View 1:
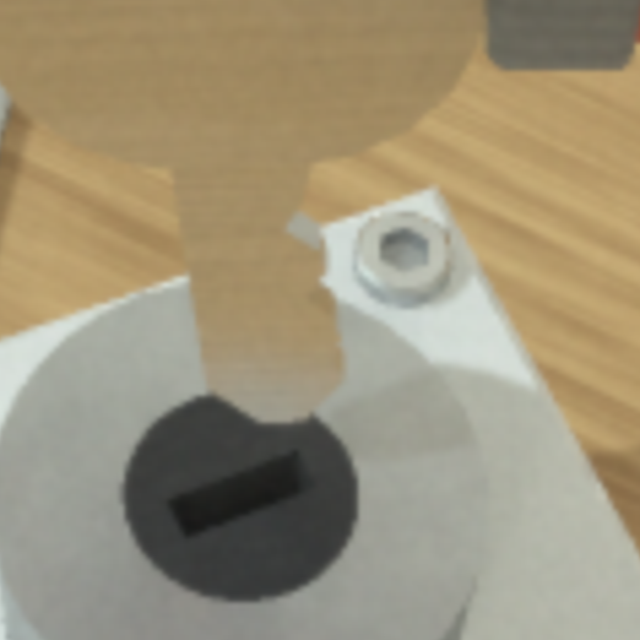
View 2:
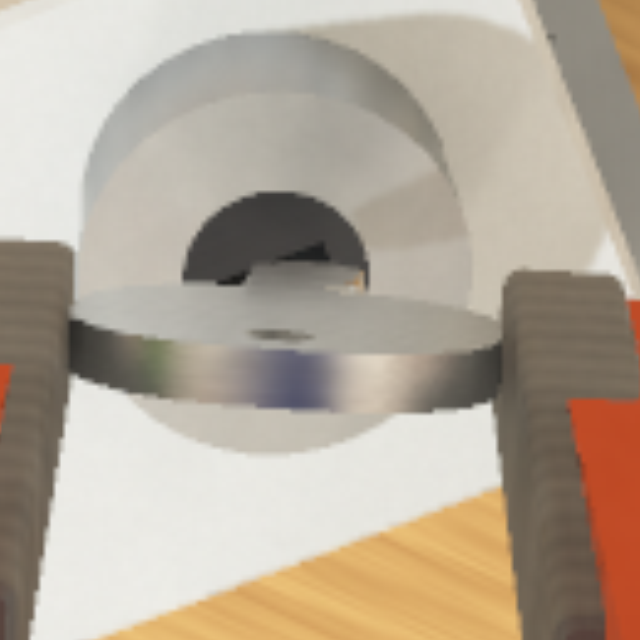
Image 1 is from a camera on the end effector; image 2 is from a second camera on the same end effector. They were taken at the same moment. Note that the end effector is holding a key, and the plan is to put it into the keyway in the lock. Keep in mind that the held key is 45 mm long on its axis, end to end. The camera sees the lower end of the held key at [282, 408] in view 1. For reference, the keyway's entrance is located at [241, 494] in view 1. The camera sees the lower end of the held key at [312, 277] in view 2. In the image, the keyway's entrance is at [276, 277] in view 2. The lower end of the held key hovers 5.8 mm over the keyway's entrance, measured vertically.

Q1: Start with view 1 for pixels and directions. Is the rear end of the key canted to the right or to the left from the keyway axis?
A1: Left
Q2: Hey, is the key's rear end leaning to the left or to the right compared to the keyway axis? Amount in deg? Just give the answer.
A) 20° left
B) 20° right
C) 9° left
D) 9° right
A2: C
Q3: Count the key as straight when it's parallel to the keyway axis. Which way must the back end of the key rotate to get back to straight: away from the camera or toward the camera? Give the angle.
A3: Toward the camera, 17°
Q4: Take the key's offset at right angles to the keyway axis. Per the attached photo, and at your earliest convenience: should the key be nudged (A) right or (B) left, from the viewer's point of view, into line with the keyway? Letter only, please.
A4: B
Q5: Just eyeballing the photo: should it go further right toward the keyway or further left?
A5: It should go further left.
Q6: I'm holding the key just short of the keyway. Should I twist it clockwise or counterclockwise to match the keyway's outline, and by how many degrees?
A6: Counterclockwise, 25 degrees.
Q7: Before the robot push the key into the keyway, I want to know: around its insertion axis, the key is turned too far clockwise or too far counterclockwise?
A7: Too far clockwise
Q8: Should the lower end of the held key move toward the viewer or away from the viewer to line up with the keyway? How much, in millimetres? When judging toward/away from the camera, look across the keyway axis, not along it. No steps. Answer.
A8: Toward, 2.9 mm
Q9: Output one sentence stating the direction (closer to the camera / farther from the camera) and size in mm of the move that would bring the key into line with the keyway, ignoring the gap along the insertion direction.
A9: Move it 2.9 mm closer to the camera.
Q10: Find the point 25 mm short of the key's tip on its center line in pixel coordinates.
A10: [235, 53]
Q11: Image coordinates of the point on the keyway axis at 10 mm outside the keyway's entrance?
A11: [246, 415]
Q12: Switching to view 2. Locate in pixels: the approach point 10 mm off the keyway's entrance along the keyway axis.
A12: [284, 337]
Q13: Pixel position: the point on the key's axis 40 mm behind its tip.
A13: [277, 365]
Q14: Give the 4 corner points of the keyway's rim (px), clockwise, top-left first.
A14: [216, 282], [322, 241], [335, 272], [229, 313]
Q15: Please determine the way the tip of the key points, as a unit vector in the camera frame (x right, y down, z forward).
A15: [0.08, 0.03, 1.00]
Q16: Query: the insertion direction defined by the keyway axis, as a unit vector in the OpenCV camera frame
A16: [-0.05, -0.28, 0.96]
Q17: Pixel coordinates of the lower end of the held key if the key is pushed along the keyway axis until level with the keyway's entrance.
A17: [306, 244]
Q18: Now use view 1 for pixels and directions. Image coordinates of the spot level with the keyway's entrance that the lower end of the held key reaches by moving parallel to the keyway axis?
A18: [278, 453]
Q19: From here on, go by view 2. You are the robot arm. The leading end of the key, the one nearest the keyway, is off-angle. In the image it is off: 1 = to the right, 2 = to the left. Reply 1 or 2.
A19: 1
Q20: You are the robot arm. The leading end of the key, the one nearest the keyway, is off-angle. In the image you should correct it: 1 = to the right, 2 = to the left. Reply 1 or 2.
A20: 2
